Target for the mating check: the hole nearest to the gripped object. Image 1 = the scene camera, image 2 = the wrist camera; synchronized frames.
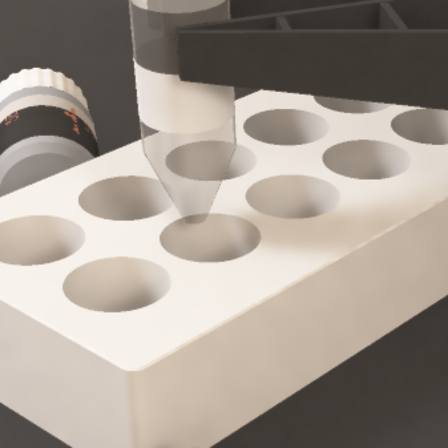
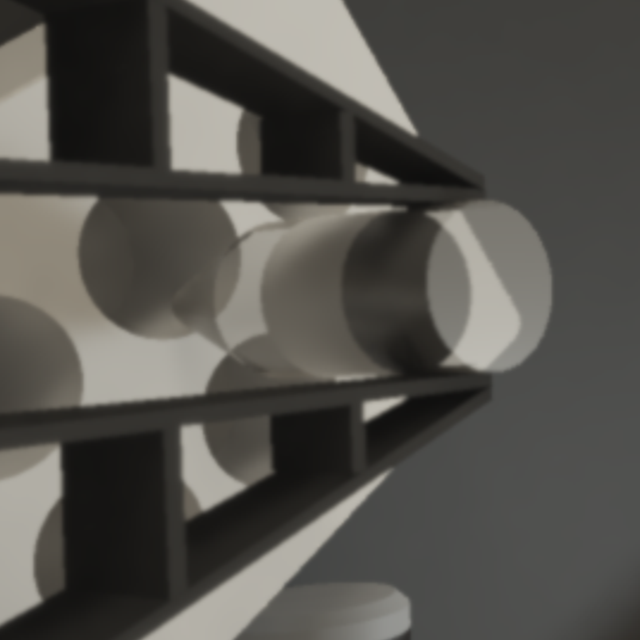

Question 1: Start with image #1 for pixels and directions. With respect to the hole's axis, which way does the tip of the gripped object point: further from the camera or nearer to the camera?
further
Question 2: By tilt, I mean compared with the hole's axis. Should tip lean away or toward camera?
toward
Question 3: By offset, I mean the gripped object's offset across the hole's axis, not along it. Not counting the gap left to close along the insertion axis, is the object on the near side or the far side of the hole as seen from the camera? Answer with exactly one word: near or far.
far
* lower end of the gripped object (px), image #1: (194, 218)
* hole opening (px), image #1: (210, 237)
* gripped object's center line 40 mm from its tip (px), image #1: (182, 45)
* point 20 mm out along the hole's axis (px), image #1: (207, 152)
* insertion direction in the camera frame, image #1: [-0.05, 0.84, 0.54]
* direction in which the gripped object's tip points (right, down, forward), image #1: [-0.03, 0.82, 0.57]
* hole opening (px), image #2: (164, 256)
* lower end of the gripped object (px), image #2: (189, 306)
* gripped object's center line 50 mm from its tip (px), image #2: (488, 286)
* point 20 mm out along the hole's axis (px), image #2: (270, 250)
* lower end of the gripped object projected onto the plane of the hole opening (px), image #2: (182, 306)
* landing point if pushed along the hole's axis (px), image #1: (195, 223)
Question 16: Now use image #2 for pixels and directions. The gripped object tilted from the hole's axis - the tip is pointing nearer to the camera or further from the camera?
nearer
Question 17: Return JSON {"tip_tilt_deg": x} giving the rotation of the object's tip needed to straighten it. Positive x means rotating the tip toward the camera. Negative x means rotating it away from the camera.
{"tip_tilt_deg": -2}
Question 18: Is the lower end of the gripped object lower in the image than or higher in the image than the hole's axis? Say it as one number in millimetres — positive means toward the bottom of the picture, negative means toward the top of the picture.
6.5
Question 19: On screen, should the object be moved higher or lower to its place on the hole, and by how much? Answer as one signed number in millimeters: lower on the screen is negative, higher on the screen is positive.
+6.5 mm
